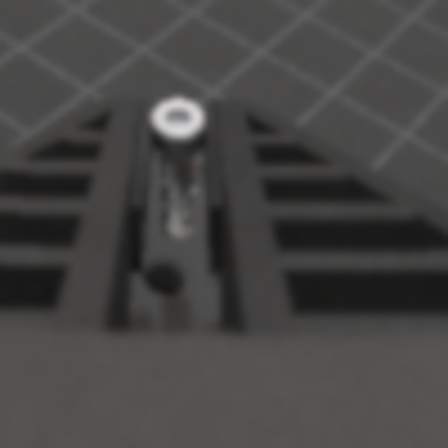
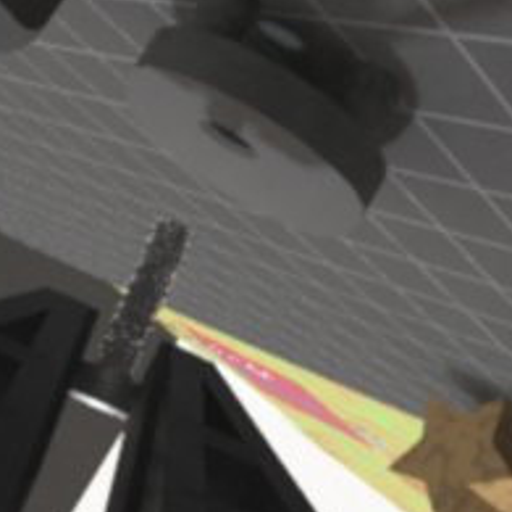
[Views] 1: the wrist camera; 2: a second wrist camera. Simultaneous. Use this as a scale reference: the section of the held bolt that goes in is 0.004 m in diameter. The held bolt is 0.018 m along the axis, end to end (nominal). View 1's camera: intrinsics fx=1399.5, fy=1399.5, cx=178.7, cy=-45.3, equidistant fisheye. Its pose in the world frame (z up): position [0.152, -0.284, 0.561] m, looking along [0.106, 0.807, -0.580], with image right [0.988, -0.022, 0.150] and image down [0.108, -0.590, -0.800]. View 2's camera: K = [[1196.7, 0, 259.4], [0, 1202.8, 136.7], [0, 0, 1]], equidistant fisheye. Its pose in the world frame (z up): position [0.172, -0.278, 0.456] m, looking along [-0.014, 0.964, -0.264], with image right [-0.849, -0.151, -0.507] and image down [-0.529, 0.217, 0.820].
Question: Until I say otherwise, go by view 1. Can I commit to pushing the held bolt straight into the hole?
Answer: No. Swing the held bolt's tail end 8 degrees to the right, pivoting on its tip. Then push it straight in.
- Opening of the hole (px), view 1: (165, 276)
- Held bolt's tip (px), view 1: (176, 227)
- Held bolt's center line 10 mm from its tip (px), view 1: (177, 169)
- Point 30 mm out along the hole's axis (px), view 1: (203, 102)
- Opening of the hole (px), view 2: (228, 139)
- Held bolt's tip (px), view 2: (176, 224)
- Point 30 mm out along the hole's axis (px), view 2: (59, 412)
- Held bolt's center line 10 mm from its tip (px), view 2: (132, 323)
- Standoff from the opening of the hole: 10 mm
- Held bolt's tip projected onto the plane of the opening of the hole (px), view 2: (229, 139)
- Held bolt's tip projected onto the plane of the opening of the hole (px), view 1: (165, 278)

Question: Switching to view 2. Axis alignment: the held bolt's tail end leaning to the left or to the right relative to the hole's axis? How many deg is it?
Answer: 8 degrees right

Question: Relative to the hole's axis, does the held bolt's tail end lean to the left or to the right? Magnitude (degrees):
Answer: 8 degrees right
